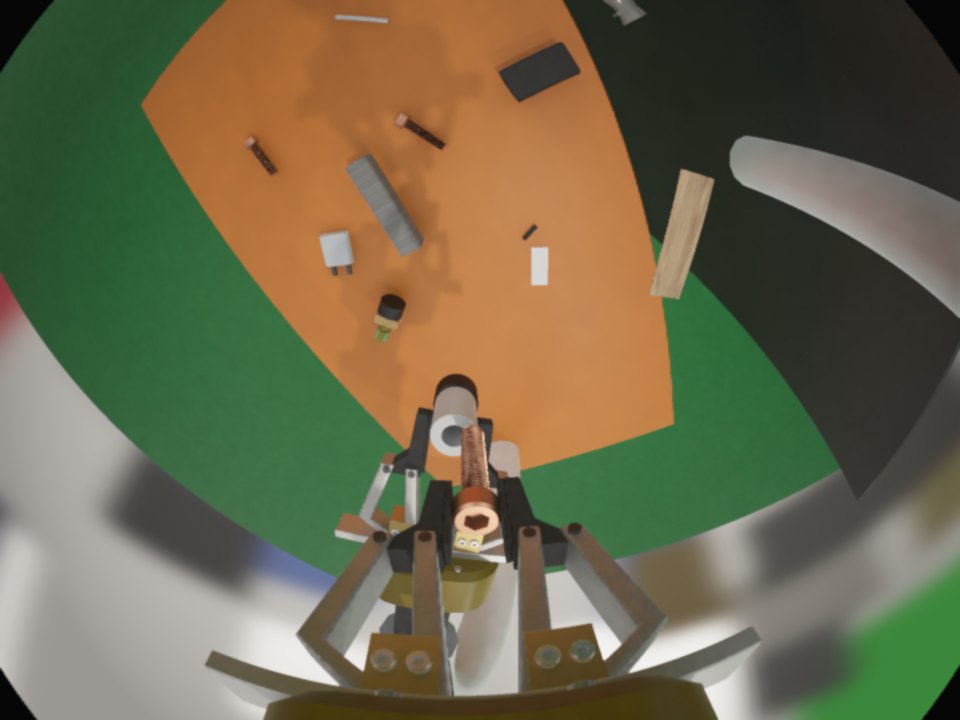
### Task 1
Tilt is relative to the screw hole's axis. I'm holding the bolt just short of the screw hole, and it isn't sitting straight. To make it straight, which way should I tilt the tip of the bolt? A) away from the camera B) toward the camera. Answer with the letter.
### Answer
A
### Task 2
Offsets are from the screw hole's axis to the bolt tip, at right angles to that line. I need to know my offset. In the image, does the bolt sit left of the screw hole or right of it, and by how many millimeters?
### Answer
Right of it, 10 mm
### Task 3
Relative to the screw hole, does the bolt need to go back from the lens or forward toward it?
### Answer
Back from the lens, 2 mm.
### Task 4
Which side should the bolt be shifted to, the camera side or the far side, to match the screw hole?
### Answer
The far side, 2 mm.
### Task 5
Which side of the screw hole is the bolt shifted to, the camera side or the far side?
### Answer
The camera side, 2 mm.
